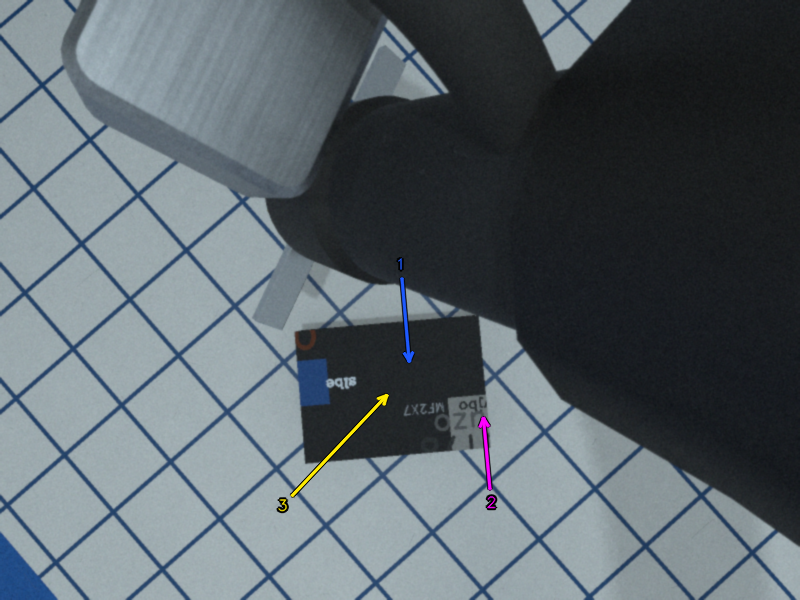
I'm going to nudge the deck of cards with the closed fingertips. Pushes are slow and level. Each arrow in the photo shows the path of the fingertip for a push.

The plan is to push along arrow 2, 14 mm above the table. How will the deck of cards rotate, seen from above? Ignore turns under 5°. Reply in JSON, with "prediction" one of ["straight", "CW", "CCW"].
{"prediction": "CCW"}
